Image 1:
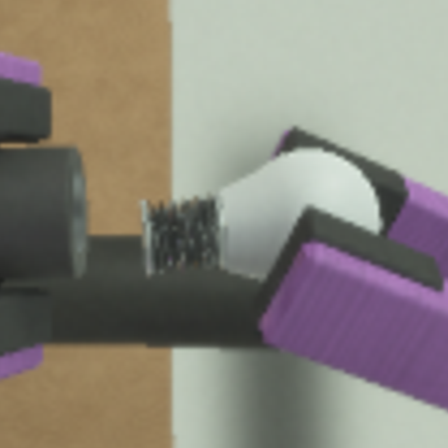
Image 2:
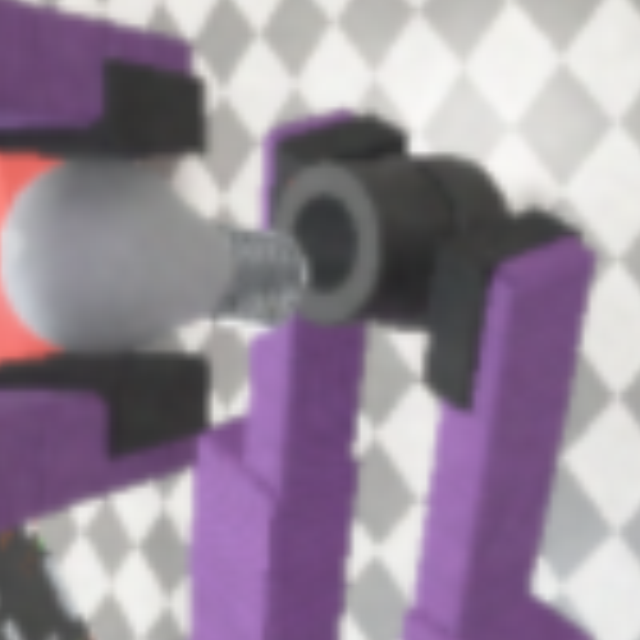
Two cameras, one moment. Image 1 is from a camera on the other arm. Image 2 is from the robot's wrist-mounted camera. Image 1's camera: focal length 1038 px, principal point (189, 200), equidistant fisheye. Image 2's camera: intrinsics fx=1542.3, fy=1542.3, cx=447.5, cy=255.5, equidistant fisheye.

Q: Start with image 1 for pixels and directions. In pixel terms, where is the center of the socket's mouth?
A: (78, 211)
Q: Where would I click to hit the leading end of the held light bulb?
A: (143, 237)
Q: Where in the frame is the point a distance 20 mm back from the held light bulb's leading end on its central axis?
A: (272, 225)
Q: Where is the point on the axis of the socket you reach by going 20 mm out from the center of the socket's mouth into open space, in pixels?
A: (207, 207)
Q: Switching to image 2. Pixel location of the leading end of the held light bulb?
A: (275, 281)
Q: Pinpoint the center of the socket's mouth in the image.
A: (323, 243)
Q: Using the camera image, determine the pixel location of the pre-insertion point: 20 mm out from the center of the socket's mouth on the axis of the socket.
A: (197, 245)
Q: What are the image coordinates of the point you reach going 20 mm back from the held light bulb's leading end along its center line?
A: (140, 262)
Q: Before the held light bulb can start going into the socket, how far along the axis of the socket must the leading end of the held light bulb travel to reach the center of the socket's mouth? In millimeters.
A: 10 mm
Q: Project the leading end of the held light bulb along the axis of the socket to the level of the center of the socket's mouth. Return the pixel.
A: (337, 279)
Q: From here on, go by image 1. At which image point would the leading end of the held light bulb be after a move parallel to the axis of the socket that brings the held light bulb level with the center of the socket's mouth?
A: (77, 240)
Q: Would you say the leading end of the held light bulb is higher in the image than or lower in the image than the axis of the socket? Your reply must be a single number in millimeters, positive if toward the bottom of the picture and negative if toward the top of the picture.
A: 4
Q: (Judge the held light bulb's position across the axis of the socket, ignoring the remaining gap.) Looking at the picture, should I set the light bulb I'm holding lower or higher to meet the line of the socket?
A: higher
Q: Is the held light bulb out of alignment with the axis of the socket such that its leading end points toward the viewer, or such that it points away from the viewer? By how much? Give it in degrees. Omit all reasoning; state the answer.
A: 7° toward
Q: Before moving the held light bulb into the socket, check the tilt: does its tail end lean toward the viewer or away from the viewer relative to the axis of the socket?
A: Away
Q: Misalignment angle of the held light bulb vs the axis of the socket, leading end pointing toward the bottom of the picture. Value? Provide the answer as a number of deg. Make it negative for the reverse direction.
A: 3
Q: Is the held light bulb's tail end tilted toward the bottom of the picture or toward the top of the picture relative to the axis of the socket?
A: Up
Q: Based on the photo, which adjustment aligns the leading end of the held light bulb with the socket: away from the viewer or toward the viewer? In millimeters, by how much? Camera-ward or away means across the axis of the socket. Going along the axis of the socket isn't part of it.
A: 3 mm away
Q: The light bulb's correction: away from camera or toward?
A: Away from the camera.
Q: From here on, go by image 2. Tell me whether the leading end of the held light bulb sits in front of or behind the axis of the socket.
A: In front
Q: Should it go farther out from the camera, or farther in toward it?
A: Farther out from the camera, 3 mm.
